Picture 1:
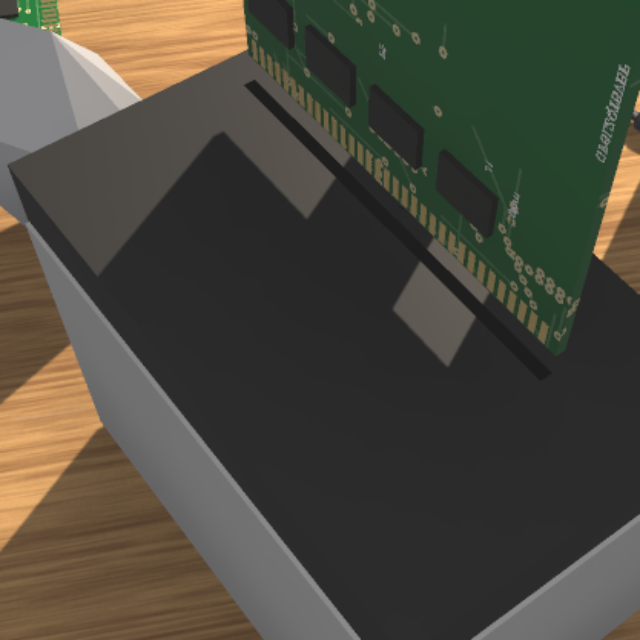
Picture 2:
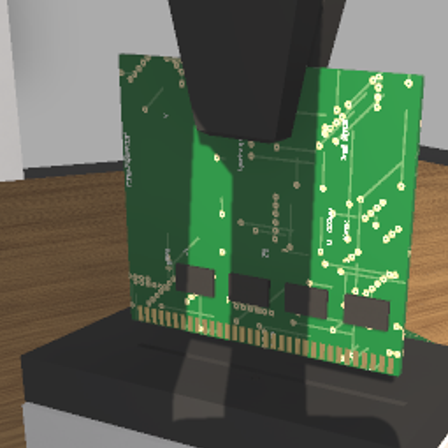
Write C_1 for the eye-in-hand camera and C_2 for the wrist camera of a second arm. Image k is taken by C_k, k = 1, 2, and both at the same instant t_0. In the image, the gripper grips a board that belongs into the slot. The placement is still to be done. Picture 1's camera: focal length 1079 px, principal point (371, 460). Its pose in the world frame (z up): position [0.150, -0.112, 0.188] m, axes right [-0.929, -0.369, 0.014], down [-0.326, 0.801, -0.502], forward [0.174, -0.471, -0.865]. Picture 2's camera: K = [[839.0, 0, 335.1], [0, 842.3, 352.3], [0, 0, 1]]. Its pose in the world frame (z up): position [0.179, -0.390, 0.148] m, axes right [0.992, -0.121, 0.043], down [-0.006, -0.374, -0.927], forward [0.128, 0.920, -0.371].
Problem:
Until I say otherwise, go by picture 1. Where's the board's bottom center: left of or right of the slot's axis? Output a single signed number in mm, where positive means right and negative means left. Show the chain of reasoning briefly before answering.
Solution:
Bottom at (392, 190), slot at (384, 216)
Gap along the axis ≈ 6.4 mm
Pushed straight in, it lands at (391, 222)
Its miss has a component of 6.7 px right
Scale that way ≈ 7.0 px/mm
Offset = 6.7 / 7.0 = 1.0 mm
Final answer: 1.0
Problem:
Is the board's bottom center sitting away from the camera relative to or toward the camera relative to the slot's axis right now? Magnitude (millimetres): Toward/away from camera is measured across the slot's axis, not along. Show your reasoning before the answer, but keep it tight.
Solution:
Picture 1: bottom at (392, 190), slot at (384, 216)
Picture 2: bottom at (258, 345), slot at (263, 372)
Let g be the gap along the axis, d the offset away from picture 1's camera, and s the offset to the right in picture 1
s ≈ 1.0 mm
In picture 1 it looks 3.6 mm out along the axis: 0.68 g + 0.73 d = 3.6
In picture 2 it looks 6.1 mm out along the axis: 0.92 g - 0.37 d - 0.15 s = 6.1
Solving: g = 6.4 mm, d = -1.0 mm
Final answer: toward, 1.0 mm
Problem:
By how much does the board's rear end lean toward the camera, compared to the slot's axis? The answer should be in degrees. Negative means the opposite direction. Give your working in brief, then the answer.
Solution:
Bottom at (392, 190)
20 mm back along its center line: (397, 71)
If it were straight, that would be at (397, 71)
The difference has a component of 0.0 px away from the camera
At about 5.63 px/mm, that's 0.0 / 5.63 = 0.0 mm
Its rear end leans asin(0.0 / 20) = 0° that way
Final answer: 0
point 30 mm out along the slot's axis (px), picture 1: (390, 40)
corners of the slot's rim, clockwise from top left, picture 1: (246, 88), (257, 82), (548, 368), (536, 376)
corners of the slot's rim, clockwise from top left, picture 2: (138, 346), (144, 343), (403, 401), (400, 405)
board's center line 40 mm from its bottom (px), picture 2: (259, 166)
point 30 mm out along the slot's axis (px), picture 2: (264, 244)
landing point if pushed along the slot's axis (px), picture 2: (257, 371)
